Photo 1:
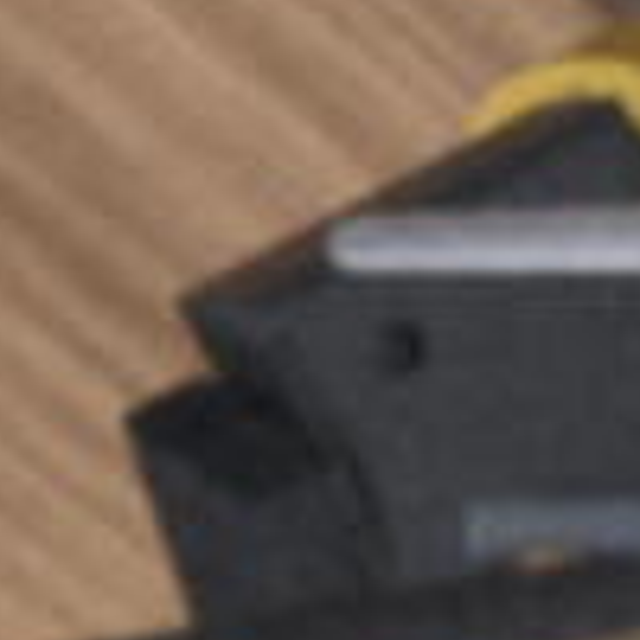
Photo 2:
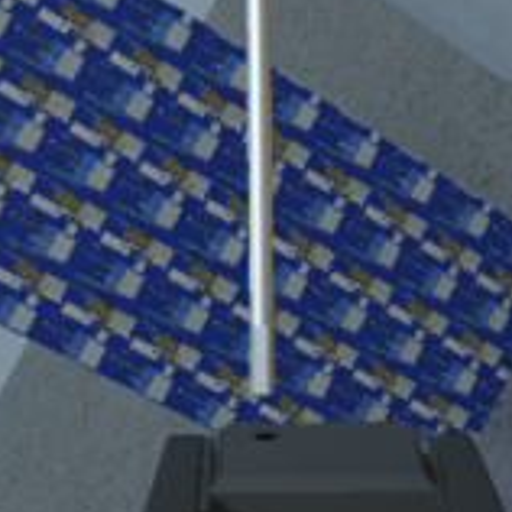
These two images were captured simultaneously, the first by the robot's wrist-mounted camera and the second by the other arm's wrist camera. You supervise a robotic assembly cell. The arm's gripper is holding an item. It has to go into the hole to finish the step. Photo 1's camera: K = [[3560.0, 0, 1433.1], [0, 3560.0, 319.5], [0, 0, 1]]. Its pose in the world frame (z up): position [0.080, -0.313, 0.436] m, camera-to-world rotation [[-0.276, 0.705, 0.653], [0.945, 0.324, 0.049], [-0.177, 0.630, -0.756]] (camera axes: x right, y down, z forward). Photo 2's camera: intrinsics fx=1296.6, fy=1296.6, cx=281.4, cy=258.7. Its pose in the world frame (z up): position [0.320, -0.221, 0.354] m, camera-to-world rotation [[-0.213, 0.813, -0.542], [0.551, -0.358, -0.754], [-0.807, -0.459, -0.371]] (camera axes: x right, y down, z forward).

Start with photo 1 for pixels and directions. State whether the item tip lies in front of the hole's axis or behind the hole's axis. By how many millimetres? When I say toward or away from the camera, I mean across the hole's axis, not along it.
In front, 4.3 mm
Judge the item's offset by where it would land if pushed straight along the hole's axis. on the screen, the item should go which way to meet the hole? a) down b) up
a
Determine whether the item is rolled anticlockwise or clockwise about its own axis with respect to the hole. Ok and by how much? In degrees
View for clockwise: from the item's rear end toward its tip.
Unclear from this view: probably between 26° clockwise and 4° anticlockwise. I'd look again from closer, or from another side.
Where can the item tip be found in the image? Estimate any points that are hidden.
(351,244)
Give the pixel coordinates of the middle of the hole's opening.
(399,348)
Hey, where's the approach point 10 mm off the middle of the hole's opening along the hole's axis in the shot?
(453,350)
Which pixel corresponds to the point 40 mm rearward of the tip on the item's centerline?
(595,238)
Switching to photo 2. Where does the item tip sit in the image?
(262,392)
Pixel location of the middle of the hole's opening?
(266,436)
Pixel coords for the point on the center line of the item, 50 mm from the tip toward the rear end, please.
(258,29)
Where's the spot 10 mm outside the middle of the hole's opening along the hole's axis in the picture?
(265,364)
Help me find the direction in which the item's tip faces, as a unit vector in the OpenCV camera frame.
[0.01, 0.98, 0.20]
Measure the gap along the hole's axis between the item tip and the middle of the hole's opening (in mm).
3.7 mm
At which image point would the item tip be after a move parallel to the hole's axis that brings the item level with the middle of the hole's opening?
(263,418)
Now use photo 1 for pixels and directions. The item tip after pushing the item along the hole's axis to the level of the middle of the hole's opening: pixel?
(332,244)
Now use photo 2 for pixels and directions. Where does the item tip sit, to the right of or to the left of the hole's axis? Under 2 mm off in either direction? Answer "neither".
neither
